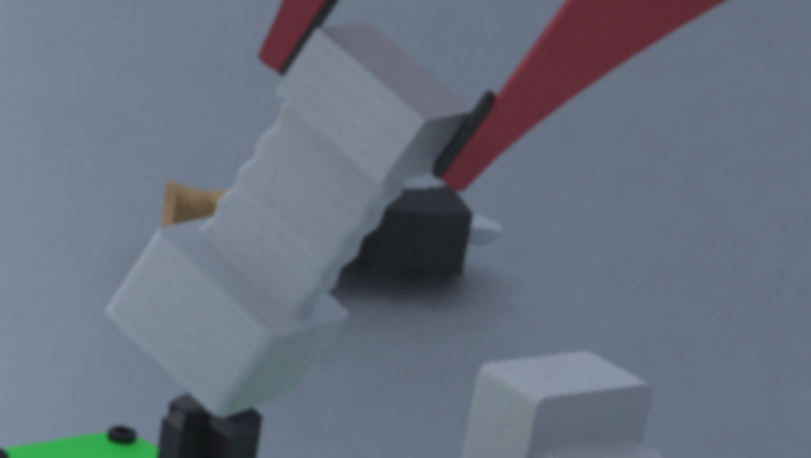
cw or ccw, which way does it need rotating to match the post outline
cw

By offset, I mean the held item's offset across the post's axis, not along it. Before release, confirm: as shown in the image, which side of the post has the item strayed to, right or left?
Left

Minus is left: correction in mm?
4.0 mm

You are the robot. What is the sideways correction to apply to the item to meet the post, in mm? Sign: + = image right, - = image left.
+4.0 mm

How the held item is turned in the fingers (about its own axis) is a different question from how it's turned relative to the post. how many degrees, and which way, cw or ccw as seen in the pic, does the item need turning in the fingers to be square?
22° ccw

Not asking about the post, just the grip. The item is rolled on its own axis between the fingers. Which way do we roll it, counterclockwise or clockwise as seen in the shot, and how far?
Counterclockwise, 22°

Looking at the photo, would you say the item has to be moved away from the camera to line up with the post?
No

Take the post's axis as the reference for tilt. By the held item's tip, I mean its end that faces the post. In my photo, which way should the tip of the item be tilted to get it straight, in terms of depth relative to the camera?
Toward the camera

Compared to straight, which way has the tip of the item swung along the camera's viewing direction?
Away from the camera

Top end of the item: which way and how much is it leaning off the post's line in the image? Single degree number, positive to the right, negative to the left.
25°
